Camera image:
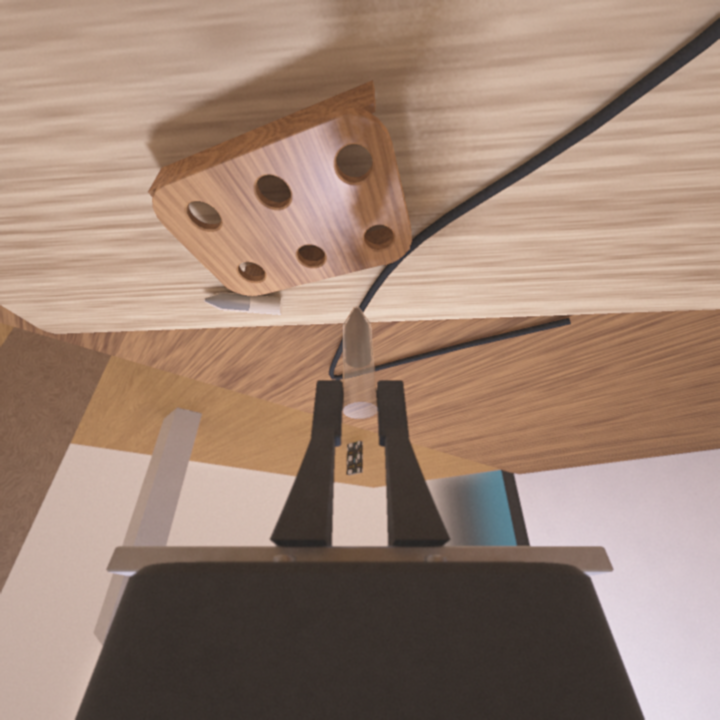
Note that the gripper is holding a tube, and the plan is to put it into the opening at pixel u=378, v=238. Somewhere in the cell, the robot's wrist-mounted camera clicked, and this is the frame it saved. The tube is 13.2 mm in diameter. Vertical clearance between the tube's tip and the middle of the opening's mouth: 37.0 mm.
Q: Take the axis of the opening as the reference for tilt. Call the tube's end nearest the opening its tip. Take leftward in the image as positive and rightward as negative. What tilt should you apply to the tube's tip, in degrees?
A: -3°

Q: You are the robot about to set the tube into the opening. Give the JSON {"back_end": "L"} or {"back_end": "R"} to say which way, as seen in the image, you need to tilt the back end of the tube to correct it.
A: {"back_end": "L"}

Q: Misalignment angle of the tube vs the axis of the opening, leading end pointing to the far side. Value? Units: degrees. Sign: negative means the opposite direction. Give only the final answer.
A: +8

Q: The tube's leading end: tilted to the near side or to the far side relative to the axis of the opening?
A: far side

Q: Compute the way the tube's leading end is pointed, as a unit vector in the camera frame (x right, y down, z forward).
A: [-0.04, -0.79, 0.61]

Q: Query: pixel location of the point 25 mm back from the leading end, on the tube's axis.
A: (357, 347)

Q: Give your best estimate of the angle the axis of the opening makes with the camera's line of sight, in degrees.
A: 39

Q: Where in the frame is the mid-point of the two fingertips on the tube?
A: (359, 385)

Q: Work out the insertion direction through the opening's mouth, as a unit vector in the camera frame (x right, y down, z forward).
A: [0.01, -0.87, 0.50]

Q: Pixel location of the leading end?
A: (356, 308)

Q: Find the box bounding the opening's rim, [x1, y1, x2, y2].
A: [363, 225, 393, 250]

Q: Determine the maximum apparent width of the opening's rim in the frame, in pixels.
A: 30

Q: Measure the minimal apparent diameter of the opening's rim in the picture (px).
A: 25

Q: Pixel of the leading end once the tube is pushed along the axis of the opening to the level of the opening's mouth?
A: (357, 255)

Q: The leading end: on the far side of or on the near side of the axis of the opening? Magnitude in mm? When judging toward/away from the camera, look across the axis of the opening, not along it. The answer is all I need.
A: 11.0 mm to the far side

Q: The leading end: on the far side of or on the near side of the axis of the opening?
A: far side

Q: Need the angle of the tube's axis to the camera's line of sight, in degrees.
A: 43

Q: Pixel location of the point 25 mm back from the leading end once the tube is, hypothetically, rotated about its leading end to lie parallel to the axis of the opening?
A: (355, 352)
